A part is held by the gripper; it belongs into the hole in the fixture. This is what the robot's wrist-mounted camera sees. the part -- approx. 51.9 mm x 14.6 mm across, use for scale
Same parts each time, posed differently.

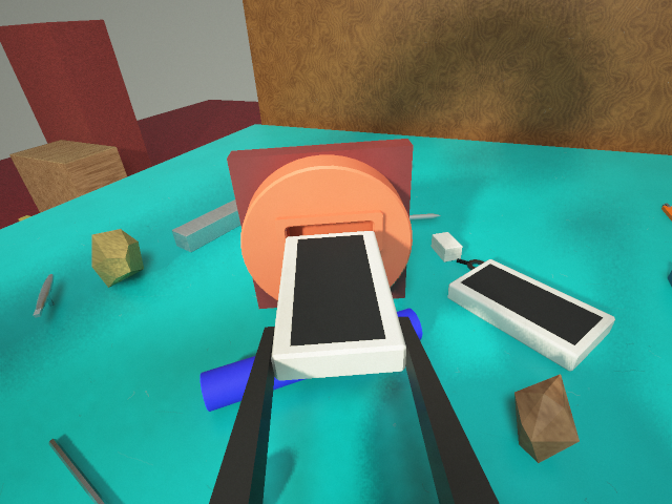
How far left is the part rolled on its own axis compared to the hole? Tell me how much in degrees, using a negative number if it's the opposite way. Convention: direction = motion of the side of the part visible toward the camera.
0

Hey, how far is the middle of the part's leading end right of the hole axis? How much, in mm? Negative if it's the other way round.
0.0

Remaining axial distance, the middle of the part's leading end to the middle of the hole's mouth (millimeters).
8.7 mm

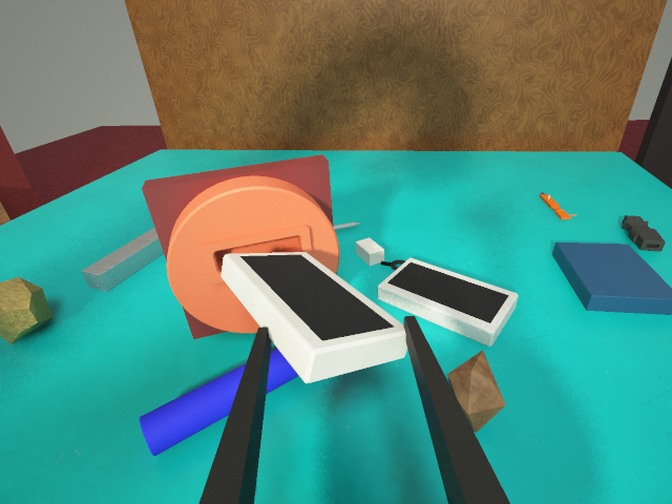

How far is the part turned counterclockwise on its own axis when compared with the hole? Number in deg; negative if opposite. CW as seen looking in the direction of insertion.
-19

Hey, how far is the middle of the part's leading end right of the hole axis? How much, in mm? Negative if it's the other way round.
1.9

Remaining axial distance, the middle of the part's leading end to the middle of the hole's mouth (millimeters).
19.2 mm
